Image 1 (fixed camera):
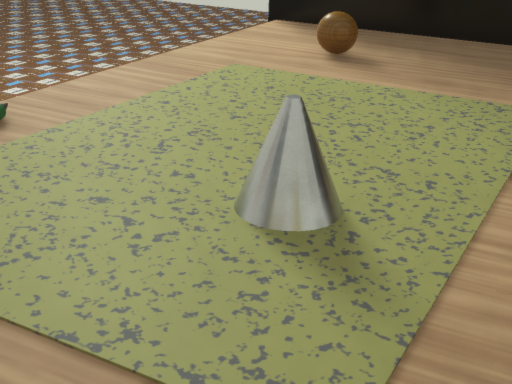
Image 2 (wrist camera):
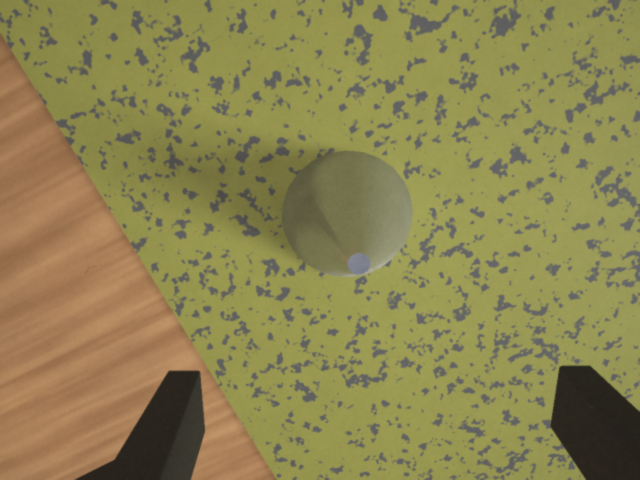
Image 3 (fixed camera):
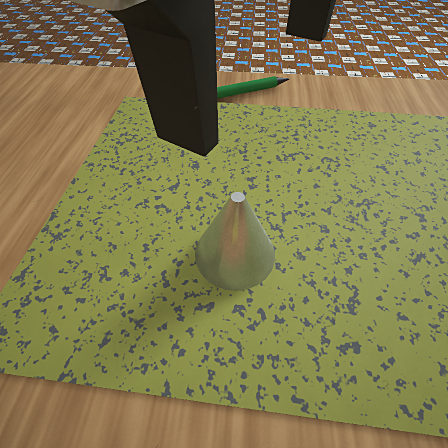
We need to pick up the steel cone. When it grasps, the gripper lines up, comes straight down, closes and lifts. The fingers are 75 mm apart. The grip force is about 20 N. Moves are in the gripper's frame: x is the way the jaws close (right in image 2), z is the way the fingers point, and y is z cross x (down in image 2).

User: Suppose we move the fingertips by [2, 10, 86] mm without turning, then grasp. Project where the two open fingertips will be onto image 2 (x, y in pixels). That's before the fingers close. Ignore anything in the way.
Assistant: [255, 285] and [456, 283]

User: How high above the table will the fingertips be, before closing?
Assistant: 38 mm

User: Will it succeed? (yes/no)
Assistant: no

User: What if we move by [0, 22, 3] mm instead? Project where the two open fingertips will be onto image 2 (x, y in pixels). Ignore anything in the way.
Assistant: [212, 476] and [536, 471]

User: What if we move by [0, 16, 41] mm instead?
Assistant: [233, 366] and [487, 363]

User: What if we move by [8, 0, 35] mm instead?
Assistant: [258, 326] and [530, 323]

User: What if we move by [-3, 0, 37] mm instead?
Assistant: [217, 323] and [486, 320]

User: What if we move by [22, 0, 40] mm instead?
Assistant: [307, 317] and [570, 314]
